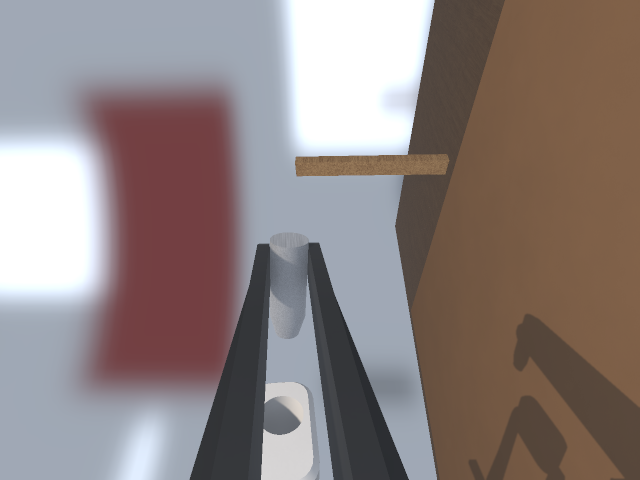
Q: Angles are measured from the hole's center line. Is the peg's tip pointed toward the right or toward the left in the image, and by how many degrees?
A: Toward the left, 2°
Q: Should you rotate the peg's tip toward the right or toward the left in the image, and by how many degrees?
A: Toward the right, 2°
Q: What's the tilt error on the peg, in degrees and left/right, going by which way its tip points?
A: 2° left
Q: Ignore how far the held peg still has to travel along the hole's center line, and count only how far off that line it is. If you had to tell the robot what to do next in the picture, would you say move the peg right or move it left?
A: I'd say move it left.
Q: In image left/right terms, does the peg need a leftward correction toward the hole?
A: Yes
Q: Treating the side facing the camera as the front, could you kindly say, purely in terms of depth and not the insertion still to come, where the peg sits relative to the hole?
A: Behind it
